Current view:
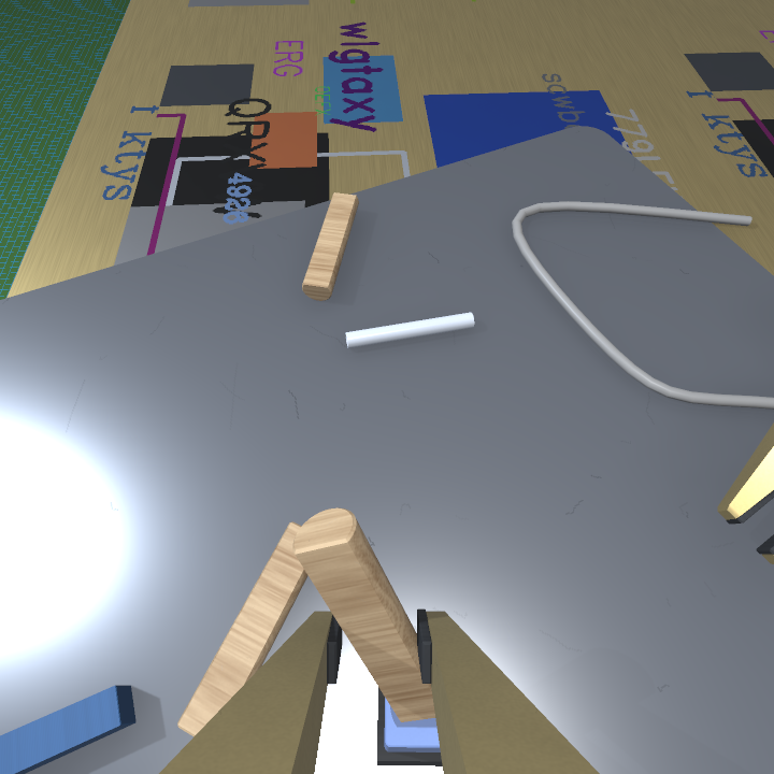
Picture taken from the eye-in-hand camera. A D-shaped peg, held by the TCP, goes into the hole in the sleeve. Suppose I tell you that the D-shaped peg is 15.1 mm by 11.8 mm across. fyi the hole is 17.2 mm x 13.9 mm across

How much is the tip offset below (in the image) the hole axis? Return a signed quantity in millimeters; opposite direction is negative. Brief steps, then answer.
Tip at [423, 704], hole at [420, 704]
Gap along the axis ≈ 4.7 mm
Pushed straight in, it lands at [422, 706]
Its miss has a component of 1.8 px down in the image
Scale that way ≈ 4.14 px/mm
Offset = 1.8 / 4.14 = 0.4 mm
Answer: +0.4

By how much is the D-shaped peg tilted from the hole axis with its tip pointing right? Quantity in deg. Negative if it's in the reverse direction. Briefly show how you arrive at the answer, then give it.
Tip at [423, 704]
50 mm back along its center line: [355, 586]
If it were straight, that would be at [440, 671]
The difference has a component of 83.4 px left
At about 4.61 px/mm, that's 83.4 / 4.61 = 18.1 mm
Its back end leans asin(18.1 / 50) = 21° that way, so its tip points right
Answer: +21

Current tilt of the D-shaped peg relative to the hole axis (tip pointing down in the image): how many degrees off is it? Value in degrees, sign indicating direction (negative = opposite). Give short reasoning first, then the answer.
Tip at [423, 704]
50 mm back along its center line: [355, 586]
If it were straight, that would be at [440, 671]
The difference has a component of 92.4 px up in the image
At about 4.98 px/mm, that's 92.4 / 4.98 = 18.6 mm
Its back end leans asin(18.6 / 50) = 22° that way, so its tip points down in the image
Answer: +22
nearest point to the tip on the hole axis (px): [421, 702]
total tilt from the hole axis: 31 deg
